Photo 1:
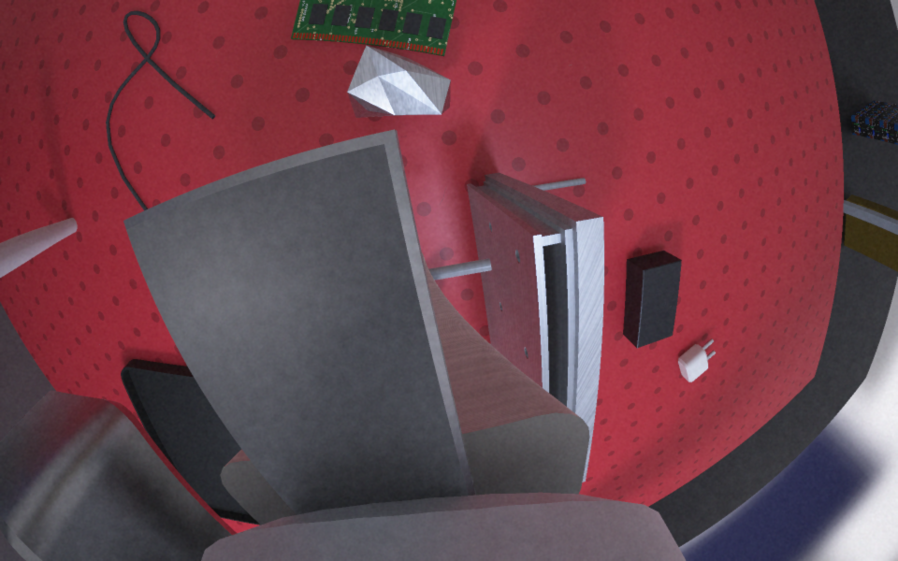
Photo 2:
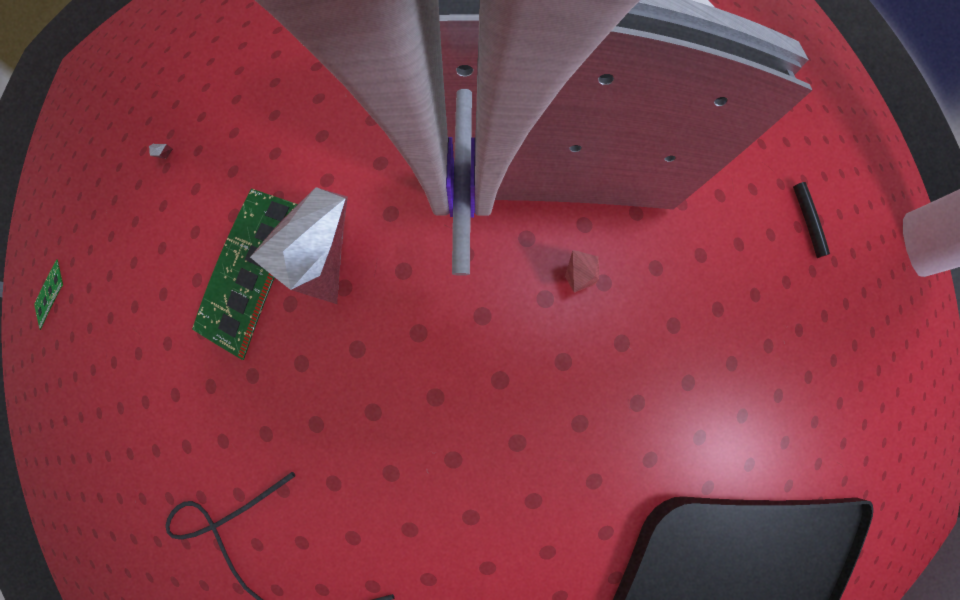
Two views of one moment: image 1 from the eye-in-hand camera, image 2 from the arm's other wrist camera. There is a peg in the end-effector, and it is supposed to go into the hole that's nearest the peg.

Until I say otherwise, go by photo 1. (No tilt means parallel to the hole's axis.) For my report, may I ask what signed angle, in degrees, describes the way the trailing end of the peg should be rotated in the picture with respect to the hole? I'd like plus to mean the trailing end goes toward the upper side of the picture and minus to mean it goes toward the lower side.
-2°
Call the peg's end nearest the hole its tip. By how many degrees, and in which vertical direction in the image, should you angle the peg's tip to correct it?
2° up
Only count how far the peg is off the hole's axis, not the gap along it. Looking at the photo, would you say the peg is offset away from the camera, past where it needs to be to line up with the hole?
No
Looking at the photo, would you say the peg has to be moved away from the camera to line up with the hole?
Yes
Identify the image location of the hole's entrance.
(517,256)
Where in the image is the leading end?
(490,264)
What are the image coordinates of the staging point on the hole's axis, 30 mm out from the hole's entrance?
(433,273)
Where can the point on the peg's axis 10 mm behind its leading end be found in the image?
(461,269)
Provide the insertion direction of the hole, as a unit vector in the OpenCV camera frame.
[0.98, -0.20, 0.04]
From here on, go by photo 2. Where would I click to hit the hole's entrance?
(464,70)
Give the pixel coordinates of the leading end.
(464,93)
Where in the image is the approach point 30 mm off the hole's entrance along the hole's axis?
(462,155)
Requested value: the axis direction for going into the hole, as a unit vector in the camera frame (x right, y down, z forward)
[0.00, -0.99, 0.16]
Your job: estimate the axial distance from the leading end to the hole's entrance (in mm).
10
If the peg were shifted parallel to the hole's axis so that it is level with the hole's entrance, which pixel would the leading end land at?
(465,66)
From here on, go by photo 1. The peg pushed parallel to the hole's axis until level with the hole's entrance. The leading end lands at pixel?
(519,258)
